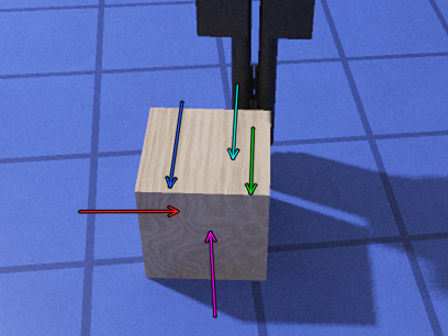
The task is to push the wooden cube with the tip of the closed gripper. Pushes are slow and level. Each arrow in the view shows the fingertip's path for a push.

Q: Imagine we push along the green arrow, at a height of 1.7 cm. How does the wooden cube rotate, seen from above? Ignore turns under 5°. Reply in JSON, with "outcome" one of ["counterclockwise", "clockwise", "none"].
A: {"outcome": "clockwise"}
